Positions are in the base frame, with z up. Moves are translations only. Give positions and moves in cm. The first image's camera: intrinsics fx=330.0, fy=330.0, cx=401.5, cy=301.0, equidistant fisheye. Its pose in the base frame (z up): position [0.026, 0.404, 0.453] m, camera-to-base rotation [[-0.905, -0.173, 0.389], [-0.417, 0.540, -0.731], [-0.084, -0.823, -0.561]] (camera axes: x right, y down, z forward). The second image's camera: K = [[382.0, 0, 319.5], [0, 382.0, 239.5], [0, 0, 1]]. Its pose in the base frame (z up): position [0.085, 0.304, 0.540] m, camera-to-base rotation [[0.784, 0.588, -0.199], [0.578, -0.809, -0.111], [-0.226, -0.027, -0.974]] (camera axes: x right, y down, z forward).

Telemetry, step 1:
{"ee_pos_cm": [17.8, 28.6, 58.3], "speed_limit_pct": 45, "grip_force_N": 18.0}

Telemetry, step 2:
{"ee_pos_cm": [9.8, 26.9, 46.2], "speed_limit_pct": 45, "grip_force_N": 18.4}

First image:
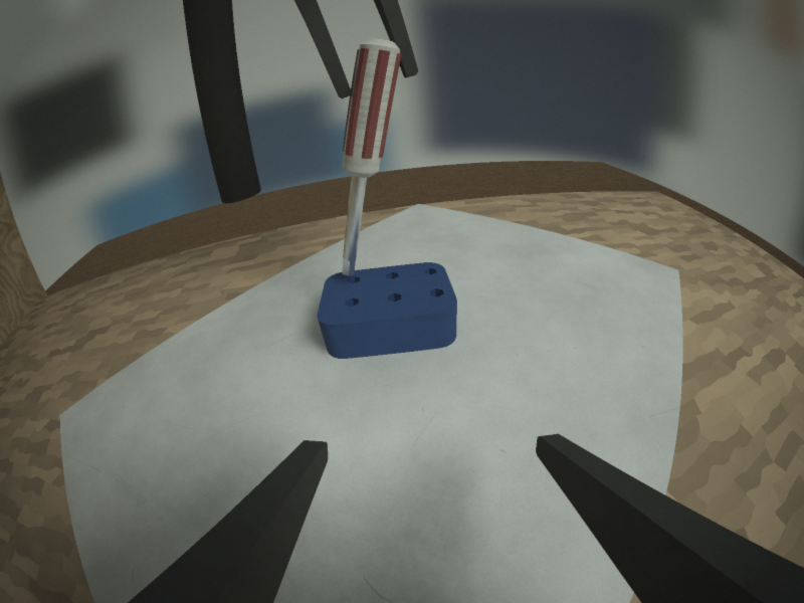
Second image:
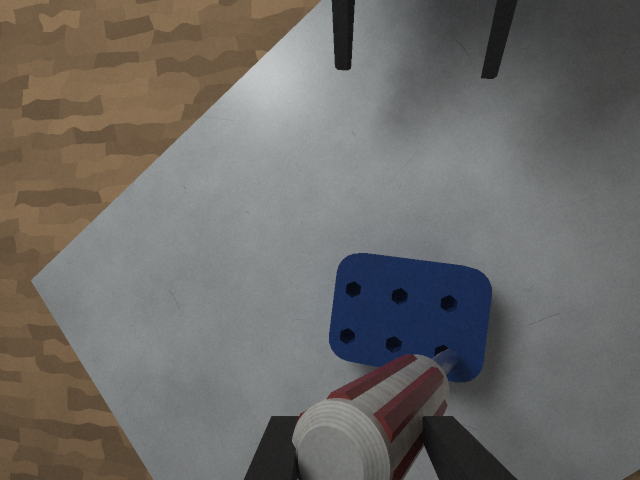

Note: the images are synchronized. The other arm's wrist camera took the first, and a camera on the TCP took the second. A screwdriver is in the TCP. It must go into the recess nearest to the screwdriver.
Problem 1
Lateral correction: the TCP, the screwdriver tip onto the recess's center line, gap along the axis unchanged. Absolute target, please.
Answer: [9.6, 26.8, 46.2]

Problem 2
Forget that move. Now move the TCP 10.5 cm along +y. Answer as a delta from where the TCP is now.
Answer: [0.0, 10.5, 0.0]

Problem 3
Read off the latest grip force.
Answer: 18.4 N

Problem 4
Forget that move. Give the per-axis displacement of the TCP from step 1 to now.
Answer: [-8.0, -1.7, -12.1]
